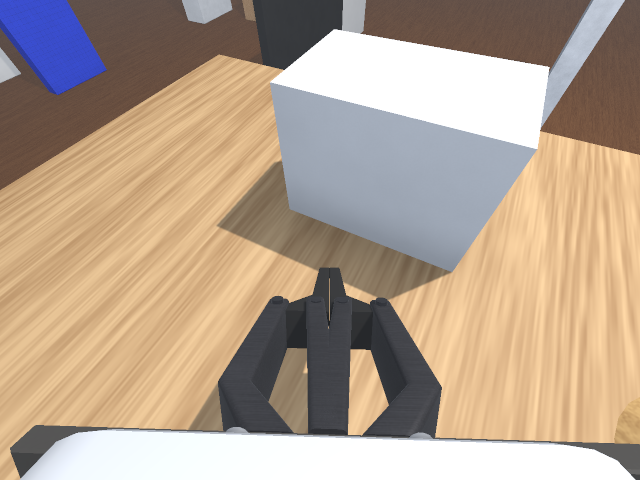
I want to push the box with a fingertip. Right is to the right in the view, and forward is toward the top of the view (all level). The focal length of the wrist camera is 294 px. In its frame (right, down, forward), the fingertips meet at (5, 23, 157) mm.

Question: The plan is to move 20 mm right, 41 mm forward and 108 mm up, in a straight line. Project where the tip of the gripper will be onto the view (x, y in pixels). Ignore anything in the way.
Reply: (390, 6)

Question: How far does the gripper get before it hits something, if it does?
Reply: All the way
